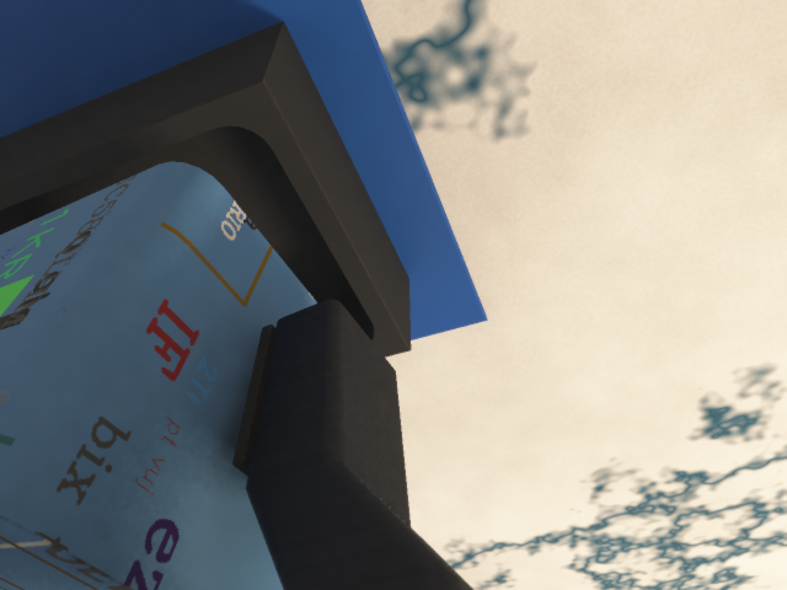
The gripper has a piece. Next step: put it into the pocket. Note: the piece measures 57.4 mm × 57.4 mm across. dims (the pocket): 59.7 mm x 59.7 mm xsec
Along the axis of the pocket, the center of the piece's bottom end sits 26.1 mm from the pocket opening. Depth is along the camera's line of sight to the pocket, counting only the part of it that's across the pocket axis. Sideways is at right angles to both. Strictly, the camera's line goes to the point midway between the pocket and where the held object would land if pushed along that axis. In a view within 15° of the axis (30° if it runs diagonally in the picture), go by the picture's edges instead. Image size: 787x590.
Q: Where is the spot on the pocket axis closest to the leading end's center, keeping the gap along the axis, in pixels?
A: [164, 384]
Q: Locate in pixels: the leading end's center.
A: [181, 343]
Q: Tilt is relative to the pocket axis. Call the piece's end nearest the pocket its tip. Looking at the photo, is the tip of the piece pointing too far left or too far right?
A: It's pointing too far right.
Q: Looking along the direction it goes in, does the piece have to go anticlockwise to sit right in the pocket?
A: No
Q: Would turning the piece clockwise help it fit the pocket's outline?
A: Yes.
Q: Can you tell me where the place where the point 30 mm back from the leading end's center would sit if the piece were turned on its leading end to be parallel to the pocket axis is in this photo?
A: [125, 509]
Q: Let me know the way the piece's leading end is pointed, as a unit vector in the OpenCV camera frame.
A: [0.17, -0.71, 0.68]
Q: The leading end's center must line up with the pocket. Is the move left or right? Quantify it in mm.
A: 0 mm
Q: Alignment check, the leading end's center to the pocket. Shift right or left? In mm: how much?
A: 0 mm
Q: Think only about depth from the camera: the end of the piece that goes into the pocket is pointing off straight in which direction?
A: Toward the camera
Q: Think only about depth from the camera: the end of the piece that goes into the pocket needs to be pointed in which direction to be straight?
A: Away from the camera
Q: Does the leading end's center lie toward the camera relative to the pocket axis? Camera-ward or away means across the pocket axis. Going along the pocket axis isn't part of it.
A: yes
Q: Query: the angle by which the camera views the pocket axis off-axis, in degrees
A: 45°
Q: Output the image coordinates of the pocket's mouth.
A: [197, 287]
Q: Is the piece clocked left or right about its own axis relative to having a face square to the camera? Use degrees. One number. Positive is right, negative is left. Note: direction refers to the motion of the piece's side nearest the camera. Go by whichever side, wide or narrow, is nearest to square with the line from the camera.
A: 32
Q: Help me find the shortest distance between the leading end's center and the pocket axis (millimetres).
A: 12 mm
